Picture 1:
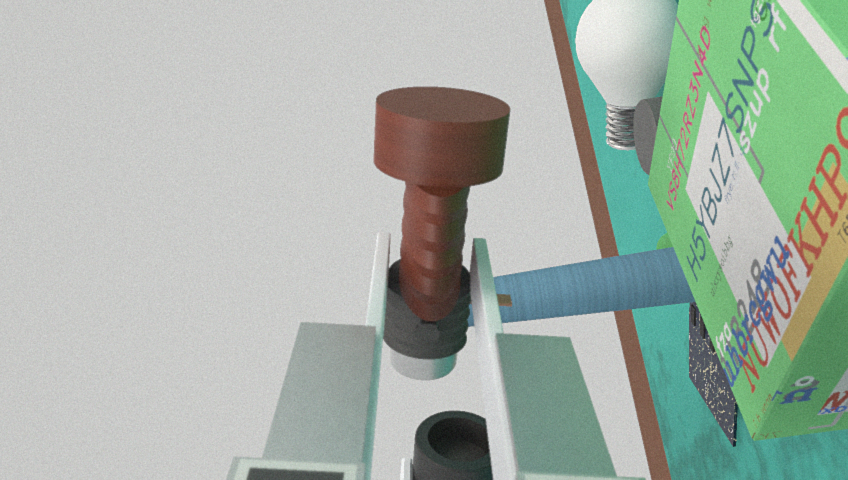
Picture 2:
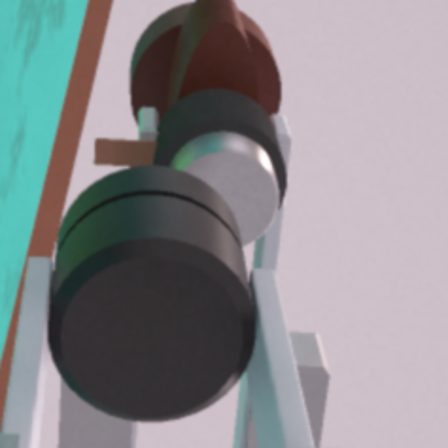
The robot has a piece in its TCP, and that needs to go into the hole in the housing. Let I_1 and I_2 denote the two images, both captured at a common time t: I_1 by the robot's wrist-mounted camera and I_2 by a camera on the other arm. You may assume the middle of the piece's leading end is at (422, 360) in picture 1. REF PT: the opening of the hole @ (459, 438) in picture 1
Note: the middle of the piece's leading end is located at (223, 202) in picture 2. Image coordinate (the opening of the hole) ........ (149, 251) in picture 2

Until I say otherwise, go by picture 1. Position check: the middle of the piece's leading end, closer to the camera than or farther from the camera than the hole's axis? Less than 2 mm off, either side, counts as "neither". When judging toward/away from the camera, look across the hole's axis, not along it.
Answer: Closer
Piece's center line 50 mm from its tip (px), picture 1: (438, 166)
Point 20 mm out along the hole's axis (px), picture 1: (466, 376)
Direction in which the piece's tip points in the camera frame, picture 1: [-0.06, 0.90, 0.43]
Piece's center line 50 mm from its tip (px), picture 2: (206, 95)
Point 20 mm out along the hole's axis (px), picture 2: (147, 192)
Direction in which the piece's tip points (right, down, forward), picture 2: [0.01, 0.44, -0.90]
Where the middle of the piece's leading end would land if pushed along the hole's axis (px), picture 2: (236, 280)
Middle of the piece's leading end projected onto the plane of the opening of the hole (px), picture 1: (415, 445)
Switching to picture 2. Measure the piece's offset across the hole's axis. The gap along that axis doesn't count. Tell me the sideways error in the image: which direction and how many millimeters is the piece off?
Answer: Right, 11 mm
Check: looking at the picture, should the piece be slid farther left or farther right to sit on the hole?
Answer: Farther left
